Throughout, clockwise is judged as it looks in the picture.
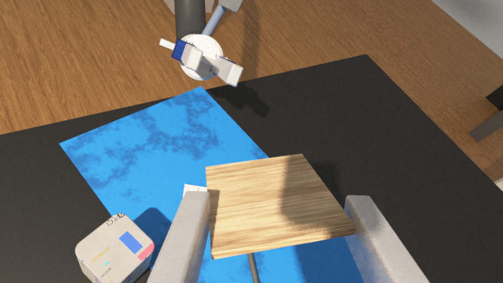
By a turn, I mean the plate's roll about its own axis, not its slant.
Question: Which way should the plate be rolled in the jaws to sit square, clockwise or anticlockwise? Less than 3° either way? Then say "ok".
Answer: Clockwise
